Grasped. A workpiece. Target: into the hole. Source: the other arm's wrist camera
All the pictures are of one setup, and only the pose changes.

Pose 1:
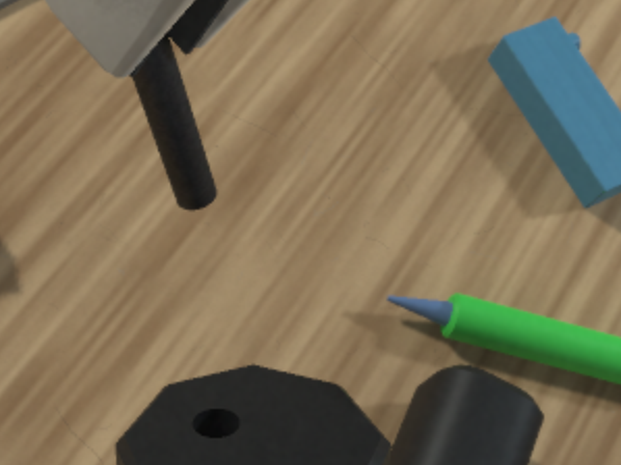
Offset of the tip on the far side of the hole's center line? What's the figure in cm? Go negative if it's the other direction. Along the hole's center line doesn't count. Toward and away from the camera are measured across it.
2.2

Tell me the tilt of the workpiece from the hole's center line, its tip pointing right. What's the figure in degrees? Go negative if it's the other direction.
13

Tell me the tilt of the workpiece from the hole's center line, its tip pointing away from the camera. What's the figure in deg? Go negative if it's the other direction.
17
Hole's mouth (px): (216, 422)

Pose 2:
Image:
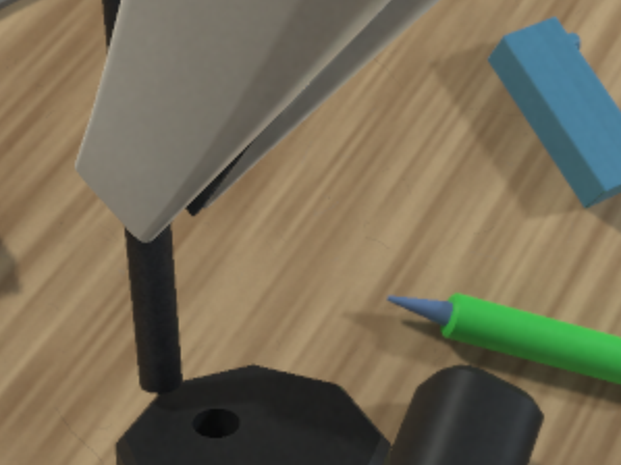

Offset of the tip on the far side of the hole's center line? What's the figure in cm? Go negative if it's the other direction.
0.6

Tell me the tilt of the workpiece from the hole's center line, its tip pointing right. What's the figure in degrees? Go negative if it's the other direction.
1

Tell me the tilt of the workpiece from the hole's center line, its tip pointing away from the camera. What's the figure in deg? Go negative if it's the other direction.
-3
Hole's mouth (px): (216, 422)

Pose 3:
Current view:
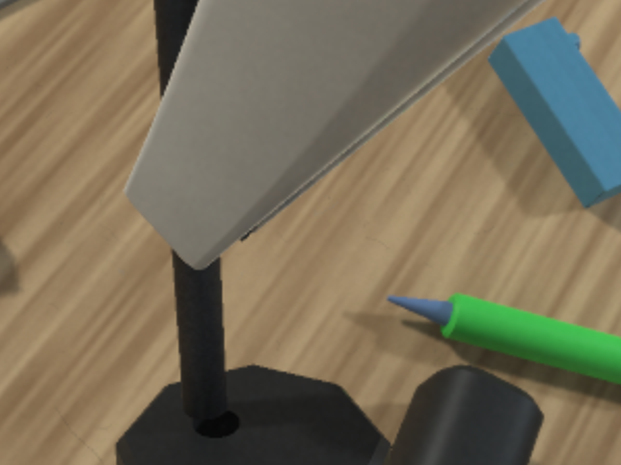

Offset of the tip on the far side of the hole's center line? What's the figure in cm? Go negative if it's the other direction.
0.1

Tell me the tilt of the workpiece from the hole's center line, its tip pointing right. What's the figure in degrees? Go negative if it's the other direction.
1

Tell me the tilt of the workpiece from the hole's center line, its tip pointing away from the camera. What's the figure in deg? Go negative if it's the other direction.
-1
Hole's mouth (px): (216, 422)

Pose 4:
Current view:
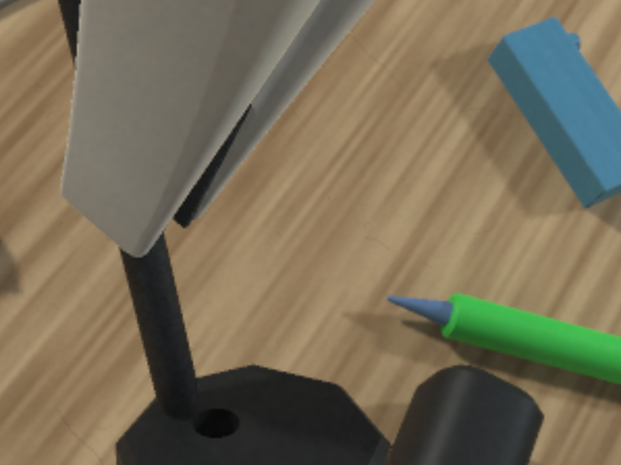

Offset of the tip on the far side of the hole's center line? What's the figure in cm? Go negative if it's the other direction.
0.4

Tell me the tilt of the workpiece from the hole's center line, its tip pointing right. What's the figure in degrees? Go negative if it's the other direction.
9

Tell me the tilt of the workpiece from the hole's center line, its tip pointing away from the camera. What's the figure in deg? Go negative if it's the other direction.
-5
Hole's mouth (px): (216, 422)

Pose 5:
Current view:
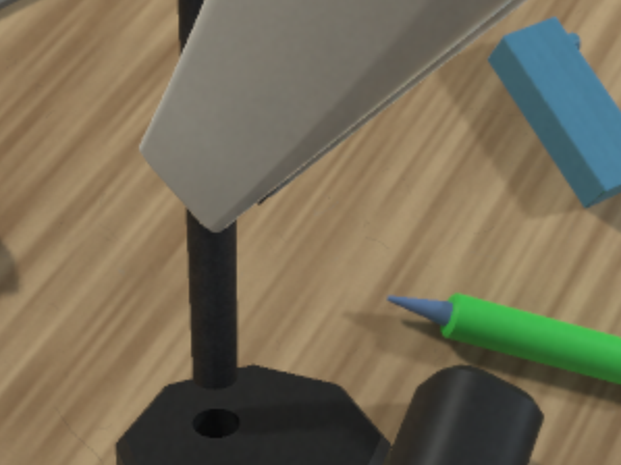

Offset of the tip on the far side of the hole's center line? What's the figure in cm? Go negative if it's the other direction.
0.0

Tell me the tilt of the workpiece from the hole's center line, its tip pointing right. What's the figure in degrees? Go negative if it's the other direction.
0

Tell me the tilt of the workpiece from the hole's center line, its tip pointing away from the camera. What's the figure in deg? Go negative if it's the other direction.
0
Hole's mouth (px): (216, 422)

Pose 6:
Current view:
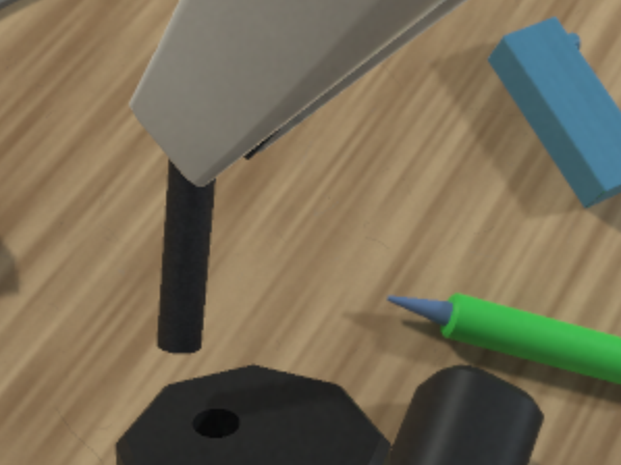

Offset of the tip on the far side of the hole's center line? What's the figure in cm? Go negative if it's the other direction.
0.4

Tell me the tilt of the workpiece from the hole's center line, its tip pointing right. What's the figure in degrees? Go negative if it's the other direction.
-6

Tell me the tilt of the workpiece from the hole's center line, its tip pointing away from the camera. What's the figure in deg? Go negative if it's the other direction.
-8
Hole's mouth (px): (216, 422)
